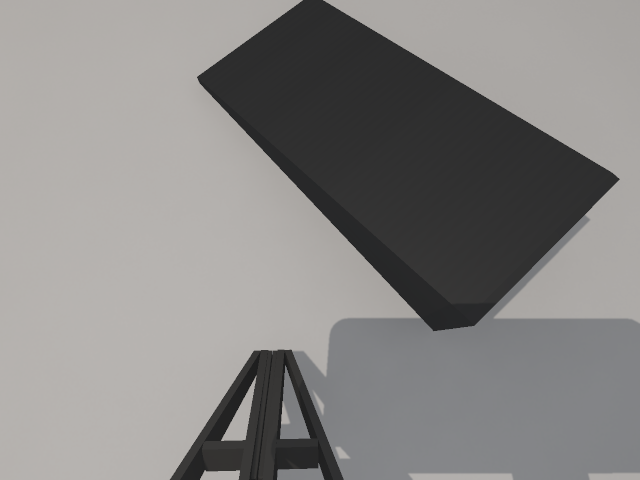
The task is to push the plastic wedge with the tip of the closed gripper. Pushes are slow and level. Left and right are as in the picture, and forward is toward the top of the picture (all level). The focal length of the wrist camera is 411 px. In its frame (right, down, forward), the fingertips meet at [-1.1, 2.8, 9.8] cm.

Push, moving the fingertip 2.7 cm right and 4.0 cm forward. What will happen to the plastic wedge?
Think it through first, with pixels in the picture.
The push goes from [273, 357] to [380, 198].
In the picture, it goes mostly up.
The center of mass is at [405, 165]. Projected to the push's height, it's at [403, 170].
The push's line passes through the center of mass.
Pushing up, through the center of mass, slides it with almost no turn.
Answer: It slides along with almost no turn.
